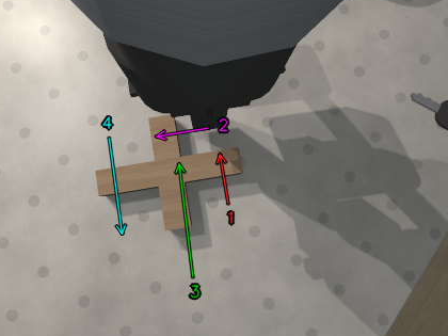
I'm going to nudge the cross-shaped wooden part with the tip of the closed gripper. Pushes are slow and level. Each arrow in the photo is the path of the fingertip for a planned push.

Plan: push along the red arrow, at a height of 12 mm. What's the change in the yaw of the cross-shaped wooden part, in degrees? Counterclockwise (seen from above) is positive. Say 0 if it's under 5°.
23

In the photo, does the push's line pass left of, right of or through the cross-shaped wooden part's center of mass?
Right of it

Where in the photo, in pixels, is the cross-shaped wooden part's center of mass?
(170, 172)

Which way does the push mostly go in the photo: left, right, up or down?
up

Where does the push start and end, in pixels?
From (228, 203) to (219, 154)
